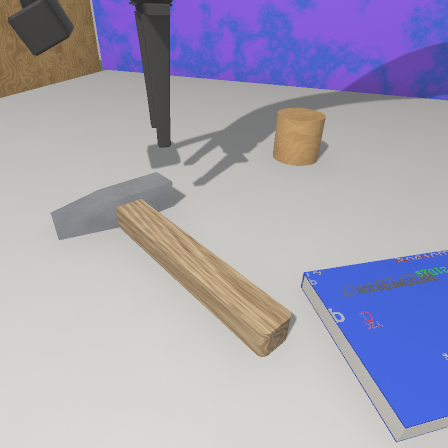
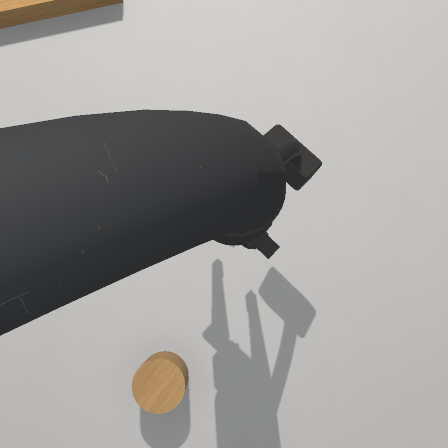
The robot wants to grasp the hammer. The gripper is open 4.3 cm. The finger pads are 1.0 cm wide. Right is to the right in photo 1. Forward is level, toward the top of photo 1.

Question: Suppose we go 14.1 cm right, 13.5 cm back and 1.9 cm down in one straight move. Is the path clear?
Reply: Yes
